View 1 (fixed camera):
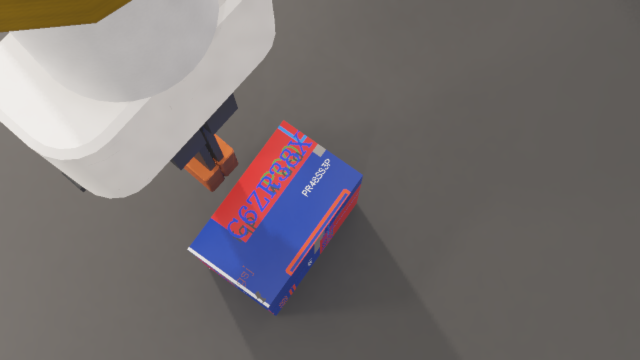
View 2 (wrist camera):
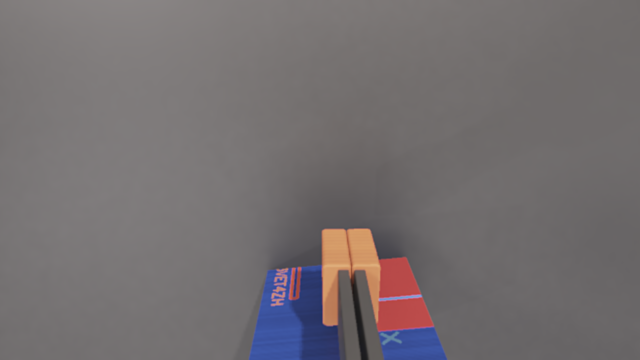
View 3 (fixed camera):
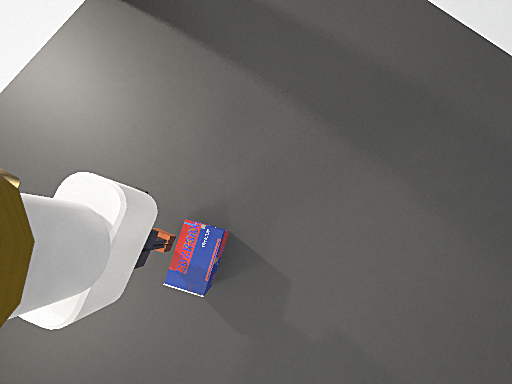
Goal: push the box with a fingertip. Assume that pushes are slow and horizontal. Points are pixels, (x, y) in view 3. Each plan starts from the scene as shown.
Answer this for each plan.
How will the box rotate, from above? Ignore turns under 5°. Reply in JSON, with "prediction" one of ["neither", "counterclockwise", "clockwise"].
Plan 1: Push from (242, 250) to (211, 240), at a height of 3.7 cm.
{"prediction": "counterclockwise"}
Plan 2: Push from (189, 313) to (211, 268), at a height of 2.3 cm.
{"prediction": "counterclockwise"}
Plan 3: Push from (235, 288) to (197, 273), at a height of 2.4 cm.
{"prediction": "clockwise"}
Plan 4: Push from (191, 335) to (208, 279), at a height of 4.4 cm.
{"prediction": "counterclockwise"}
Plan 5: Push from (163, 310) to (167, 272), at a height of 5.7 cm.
{"prediction": "clockwise"}
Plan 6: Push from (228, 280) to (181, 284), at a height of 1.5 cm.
{"prediction": "clockwise"}
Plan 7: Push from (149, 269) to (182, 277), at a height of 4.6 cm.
{"prediction": "counterclockwise"}
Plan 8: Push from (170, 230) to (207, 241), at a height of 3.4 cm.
{"prediction": "clockwise"}
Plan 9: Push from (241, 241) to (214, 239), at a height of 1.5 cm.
{"prediction": "counterclockwise"}
